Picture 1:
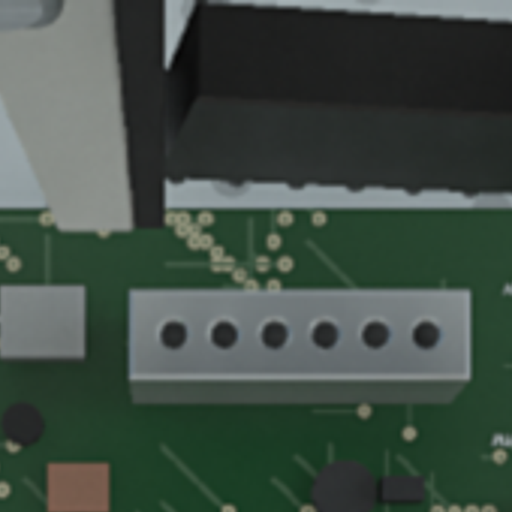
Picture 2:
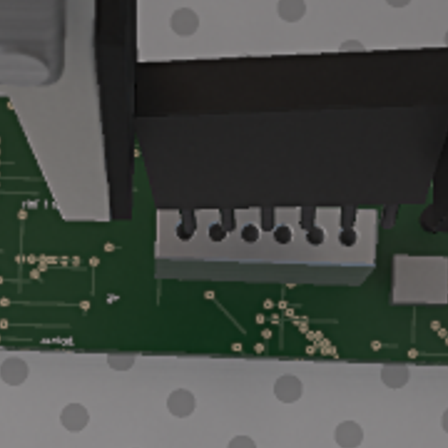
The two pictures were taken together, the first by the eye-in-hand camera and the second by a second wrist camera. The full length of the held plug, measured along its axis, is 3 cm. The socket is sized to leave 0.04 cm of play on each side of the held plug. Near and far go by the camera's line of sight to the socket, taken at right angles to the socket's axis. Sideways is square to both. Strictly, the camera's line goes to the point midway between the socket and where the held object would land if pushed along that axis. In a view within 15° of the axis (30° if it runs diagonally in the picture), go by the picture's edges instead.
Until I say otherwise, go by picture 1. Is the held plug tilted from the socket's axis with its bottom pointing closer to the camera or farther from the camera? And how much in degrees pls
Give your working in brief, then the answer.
Bottom at (325, 179)
20 mm back along its center line: (394, 109)
If it were straight, that would be at (354, 71)
The difference has a component of 23.5 px closer to the camera
At about 14.23 px/mm, that's 23.5 / 14.23 = 1.7 mm
Its back end leans asin(1.7 / 20) = 5° that way, so its bottom points farther from the camera
Final answer: farther, 5 degrees
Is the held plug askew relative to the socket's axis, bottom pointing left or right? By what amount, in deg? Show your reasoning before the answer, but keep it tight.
Bottom at (325, 179)
20 mm back along its center line: (394, 109)
If it were straight, that would be at (354, 71)
The difference has a component of 49.4 px right
At about 14.23 px/mm, that's 49.4 / 14.23 = 3.5 mm
Its back end leans asin(3.5 / 20) = 10° that way, so its bottom points left
Final answer: left, 10 degrees
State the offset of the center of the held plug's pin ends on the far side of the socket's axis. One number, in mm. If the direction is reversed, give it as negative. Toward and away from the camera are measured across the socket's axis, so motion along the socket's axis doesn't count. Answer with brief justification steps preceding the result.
Picture 1: bottom at (325, 179), socket at (300, 334)
Picture 2: bottom at (287, 224), socket at (266, 233)
Let g be the gap along the axis, d the offset away from picture 1's camera, and s the offset to the right in picture 1
s ≈ -1.6 mm
In picture 1 it looks 12.6 mm out along the axis: 0.27 g + 0.96 d + 0.02 s = 12.6
In picture 2 it looks 2.0 mm out along the axis: 0.34 g - 0.94 d - 0.06 s = 2.0
Solving: g = 23.6 mm, d = 6.5 mm
Final answer: 6.5
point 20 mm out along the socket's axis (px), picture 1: (319, 271)
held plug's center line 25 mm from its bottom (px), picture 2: (290, 109)
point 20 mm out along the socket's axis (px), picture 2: (286, 182)
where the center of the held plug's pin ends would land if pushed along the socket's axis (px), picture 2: (264, 276)
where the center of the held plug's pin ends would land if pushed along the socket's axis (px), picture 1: (302, 267)
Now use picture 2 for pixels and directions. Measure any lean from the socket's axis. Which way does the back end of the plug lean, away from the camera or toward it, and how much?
Away from the camera, 4 degrees.
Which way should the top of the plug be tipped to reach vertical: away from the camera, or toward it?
toward
